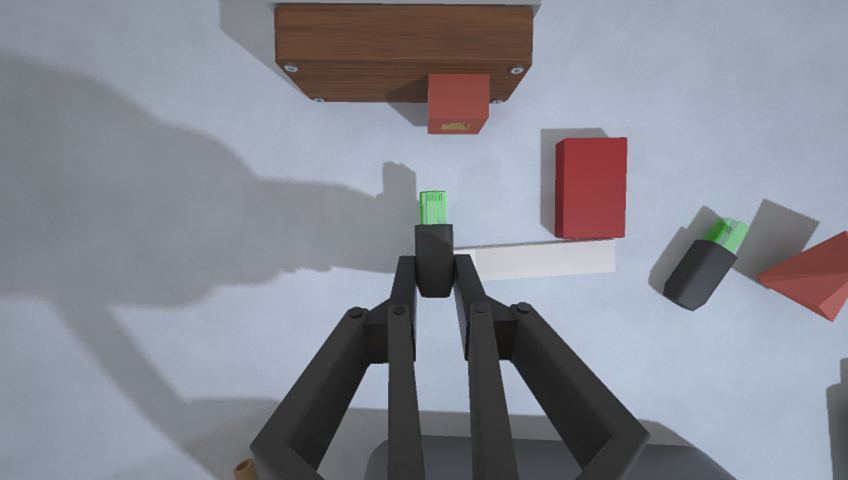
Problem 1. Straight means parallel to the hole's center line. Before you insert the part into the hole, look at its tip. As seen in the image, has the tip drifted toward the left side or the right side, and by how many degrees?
The left side, 2 degrees
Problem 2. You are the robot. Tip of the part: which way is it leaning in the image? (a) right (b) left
b
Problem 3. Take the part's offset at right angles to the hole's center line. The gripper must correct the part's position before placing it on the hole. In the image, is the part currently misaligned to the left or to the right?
To the left
